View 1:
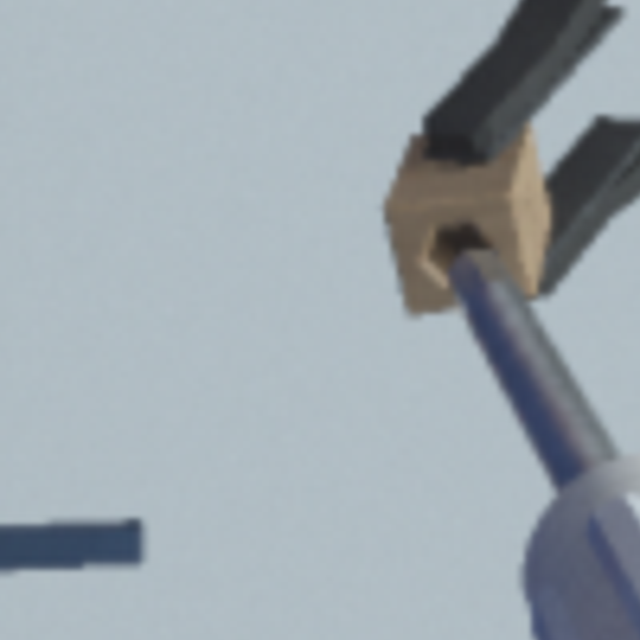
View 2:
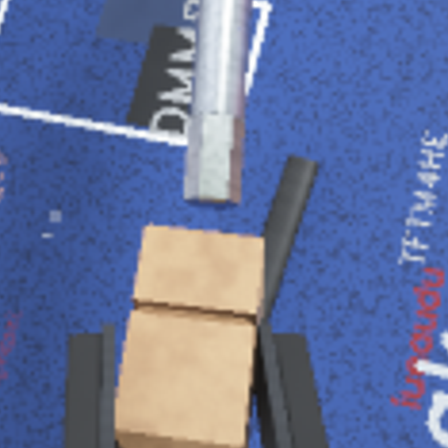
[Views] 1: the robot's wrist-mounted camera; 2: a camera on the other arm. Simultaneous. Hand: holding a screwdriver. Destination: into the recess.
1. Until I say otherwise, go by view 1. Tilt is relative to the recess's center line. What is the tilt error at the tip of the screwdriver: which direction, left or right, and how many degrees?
Left, 18°

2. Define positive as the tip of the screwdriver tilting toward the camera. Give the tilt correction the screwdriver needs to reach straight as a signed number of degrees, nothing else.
7

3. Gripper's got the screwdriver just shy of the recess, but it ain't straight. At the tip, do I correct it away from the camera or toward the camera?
Toward

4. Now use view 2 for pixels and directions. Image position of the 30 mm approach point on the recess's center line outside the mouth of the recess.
x=234, y=46

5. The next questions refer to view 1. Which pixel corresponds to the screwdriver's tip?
x=475, y=273

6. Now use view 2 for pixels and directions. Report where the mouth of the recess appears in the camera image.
x=206, y=259

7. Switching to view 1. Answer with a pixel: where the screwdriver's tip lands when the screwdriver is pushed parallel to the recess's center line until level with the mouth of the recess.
x=481, y=252

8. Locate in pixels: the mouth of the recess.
x=458, y=255

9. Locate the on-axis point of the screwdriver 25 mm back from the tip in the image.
x=531, y=372

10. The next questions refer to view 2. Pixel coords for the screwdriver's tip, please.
x=211, y=205

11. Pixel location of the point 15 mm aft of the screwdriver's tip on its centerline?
x=219, y=79

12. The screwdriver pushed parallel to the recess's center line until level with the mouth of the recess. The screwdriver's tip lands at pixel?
x=205, y=249

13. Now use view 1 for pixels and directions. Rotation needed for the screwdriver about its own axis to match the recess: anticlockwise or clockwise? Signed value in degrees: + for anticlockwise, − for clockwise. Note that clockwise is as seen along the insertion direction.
24

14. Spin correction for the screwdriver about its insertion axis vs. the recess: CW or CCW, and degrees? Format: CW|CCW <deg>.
CCW 24

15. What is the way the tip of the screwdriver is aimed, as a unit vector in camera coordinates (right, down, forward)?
[-0.34, -0.29, 0.89]

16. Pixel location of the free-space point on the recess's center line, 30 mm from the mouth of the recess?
x=421, y=384
